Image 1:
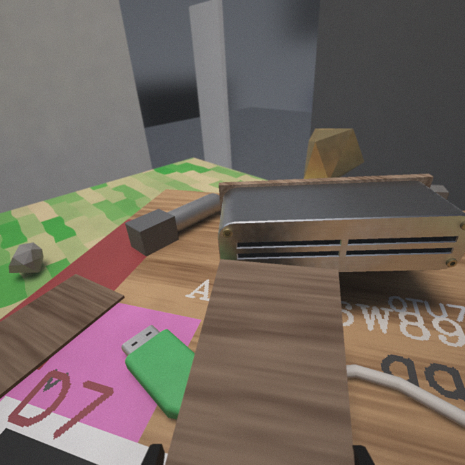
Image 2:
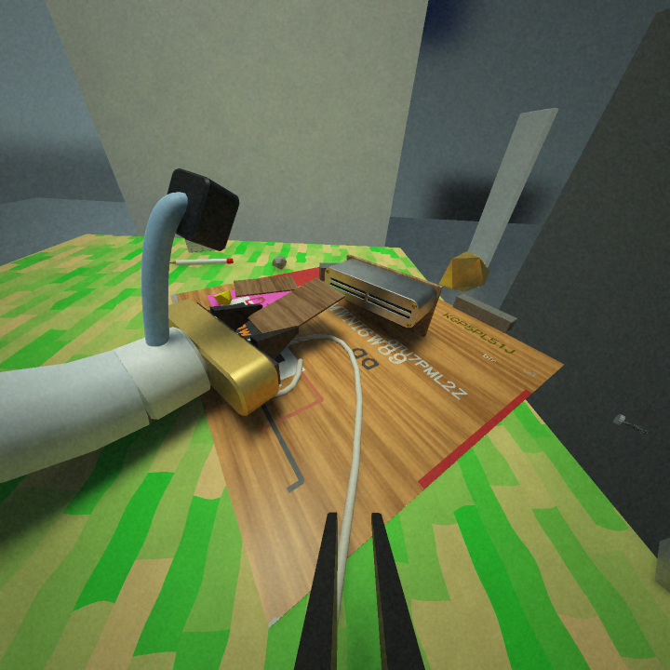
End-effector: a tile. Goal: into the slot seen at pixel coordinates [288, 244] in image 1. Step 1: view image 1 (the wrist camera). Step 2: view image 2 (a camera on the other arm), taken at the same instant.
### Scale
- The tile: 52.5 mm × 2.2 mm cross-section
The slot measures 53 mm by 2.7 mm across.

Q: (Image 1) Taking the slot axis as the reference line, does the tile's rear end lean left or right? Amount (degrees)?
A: left, 12°
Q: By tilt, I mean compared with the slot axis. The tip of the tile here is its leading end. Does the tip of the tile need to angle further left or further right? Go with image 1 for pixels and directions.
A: Further left
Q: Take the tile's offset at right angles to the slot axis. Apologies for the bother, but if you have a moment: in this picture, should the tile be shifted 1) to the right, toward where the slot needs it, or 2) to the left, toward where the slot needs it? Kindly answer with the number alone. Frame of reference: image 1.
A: 1
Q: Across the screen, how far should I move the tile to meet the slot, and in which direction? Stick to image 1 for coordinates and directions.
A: 7.3 mm to the right
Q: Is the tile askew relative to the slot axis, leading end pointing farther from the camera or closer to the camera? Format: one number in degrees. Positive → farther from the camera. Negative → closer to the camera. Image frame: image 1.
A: -13
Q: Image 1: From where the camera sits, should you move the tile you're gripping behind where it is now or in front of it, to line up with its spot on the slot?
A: Behind
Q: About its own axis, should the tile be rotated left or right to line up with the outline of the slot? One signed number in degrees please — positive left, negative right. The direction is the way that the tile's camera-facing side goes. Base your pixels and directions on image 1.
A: 0
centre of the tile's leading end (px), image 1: [277, 265]
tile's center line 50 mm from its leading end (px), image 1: [265, 381]
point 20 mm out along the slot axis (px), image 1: [294, 267]
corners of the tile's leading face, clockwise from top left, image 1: [220, 258], [338, 269], [337, 272], [220, 261]
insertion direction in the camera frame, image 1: [0.03, -0.51, 0.86]
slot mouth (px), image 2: [346, 285]
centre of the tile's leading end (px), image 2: [330, 286]
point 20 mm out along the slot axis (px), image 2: [336, 290]
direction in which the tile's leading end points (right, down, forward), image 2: [0.76, -0.54, 0.37]
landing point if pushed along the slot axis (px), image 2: [341, 281]
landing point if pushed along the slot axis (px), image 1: [272, 240]
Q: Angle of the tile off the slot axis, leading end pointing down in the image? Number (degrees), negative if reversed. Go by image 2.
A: -6
